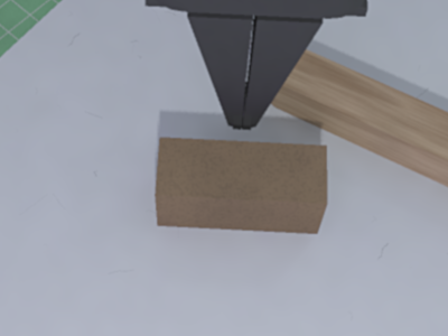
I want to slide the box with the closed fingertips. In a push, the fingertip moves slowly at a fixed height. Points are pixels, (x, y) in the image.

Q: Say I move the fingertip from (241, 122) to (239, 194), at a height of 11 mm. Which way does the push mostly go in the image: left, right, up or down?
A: down

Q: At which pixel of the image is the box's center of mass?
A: (240, 186)

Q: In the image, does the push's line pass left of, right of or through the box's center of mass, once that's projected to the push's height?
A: Through it

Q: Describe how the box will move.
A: It slides along with almost no turn.
